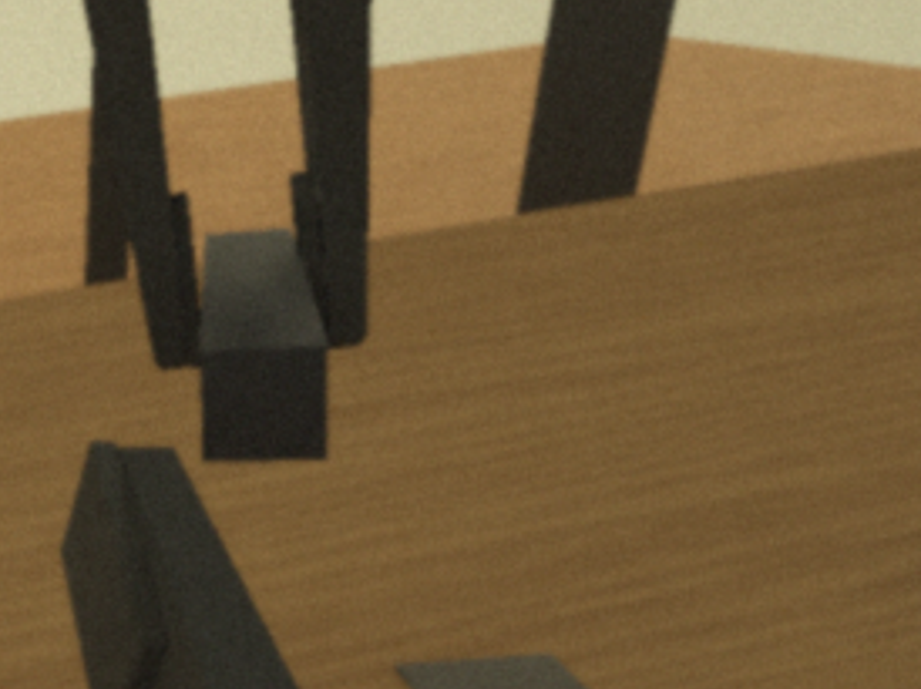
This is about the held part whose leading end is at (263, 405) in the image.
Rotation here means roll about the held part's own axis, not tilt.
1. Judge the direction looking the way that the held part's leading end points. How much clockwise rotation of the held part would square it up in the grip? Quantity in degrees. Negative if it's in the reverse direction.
5
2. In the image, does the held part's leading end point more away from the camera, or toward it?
toward
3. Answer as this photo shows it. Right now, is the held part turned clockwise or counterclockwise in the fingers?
clockwise
